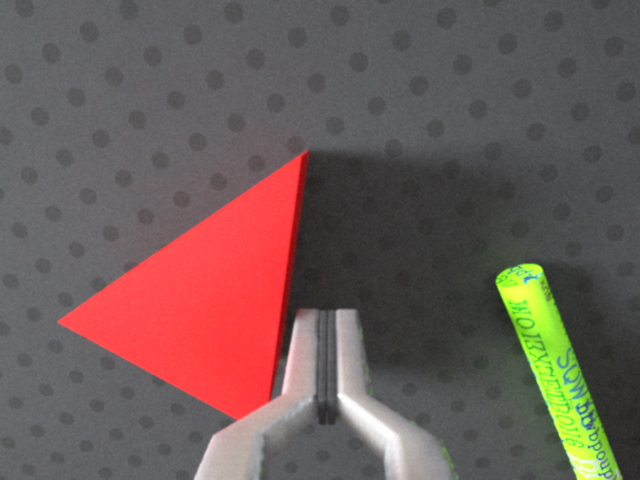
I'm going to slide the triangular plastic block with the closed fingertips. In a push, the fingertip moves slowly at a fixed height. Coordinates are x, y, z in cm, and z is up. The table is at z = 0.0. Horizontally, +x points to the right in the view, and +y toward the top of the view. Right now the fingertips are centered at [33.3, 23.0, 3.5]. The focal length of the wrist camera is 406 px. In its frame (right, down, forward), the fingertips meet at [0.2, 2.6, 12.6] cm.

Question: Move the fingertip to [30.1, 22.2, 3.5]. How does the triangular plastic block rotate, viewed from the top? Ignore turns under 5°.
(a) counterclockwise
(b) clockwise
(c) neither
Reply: b

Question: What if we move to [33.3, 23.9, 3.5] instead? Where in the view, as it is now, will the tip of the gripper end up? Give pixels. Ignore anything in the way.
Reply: [328, 298]

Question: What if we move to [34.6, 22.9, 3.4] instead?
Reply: [368, 325]

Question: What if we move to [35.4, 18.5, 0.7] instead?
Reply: [378, 394]
